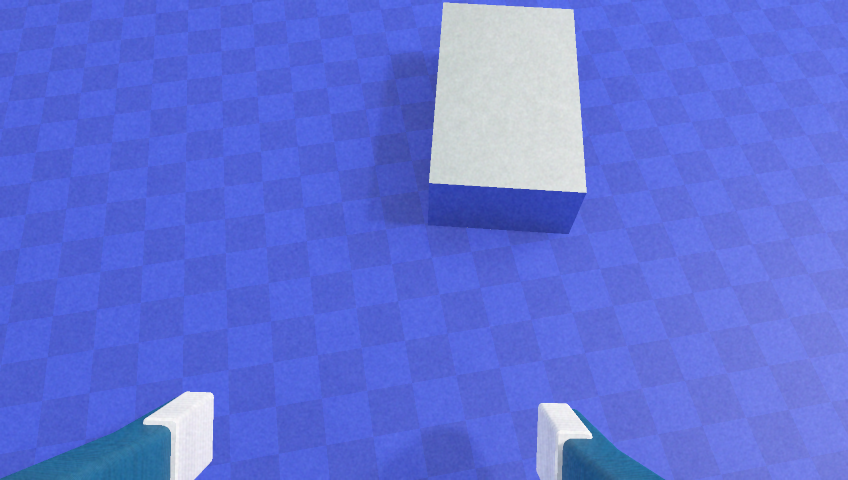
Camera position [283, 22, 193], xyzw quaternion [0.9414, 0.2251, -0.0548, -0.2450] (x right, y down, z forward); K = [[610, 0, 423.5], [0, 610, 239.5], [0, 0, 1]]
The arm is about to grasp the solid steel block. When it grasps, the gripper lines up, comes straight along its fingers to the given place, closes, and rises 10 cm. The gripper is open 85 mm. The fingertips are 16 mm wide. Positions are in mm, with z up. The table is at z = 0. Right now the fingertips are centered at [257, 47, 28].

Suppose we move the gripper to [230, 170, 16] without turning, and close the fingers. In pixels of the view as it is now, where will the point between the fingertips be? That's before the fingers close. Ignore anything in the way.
[473, 106]

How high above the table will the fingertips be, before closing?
16 mm

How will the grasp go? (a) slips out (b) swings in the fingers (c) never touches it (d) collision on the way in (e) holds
e

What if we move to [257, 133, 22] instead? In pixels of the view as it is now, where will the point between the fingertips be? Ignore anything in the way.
[502, 198]

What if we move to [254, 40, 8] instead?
[357, 464]

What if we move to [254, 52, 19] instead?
[374, 417]

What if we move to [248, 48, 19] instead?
[348, 421]
